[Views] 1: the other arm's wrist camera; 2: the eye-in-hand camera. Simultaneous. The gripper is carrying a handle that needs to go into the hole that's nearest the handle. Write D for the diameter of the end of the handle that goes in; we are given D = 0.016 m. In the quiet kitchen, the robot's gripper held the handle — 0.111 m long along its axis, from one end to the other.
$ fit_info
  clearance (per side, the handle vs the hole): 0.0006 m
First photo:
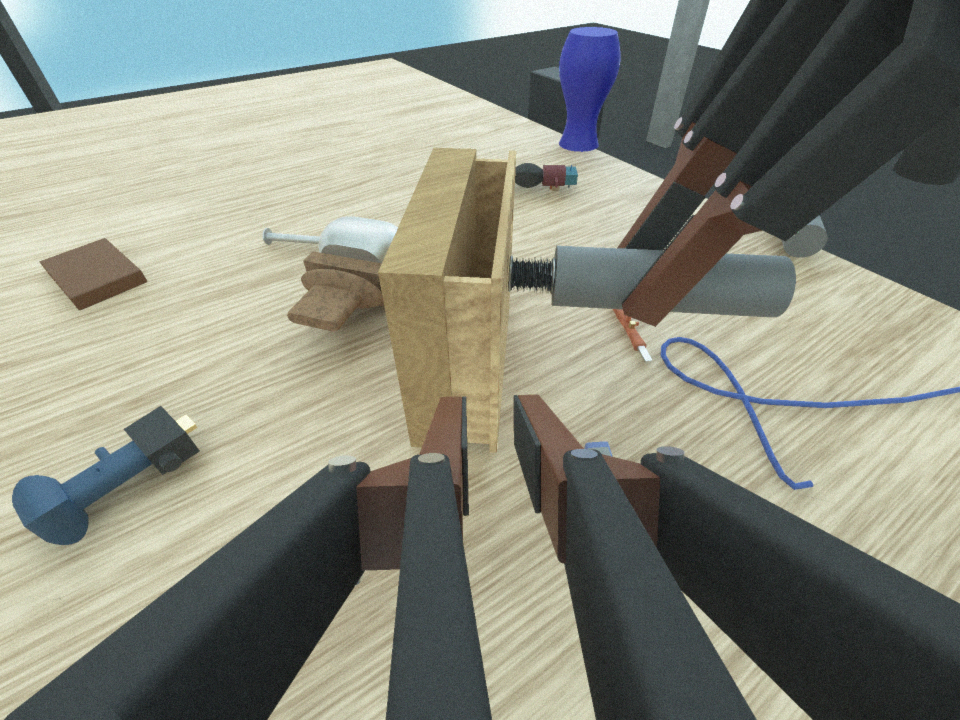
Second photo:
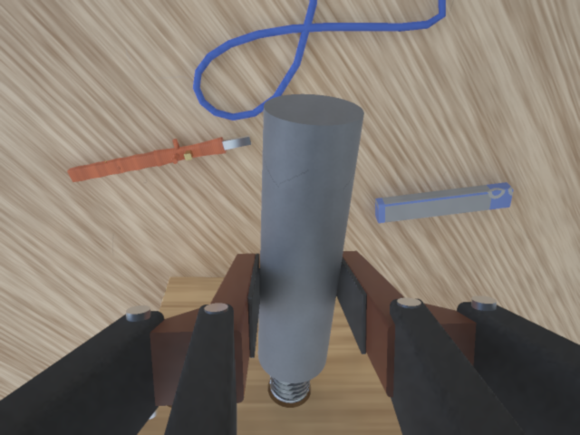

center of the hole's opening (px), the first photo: [507, 273]
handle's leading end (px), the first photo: [509, 273]
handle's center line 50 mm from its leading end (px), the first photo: [627, 279]
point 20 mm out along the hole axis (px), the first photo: [554, 275]
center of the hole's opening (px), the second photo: [289, 387]
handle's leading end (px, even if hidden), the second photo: [289, 386]
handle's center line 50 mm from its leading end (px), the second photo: [297, 291]
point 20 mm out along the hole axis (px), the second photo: [292, 353]
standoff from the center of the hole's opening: 0.8 mm
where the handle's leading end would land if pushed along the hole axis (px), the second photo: [289, 387]
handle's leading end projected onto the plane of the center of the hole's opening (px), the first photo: [507, 273]
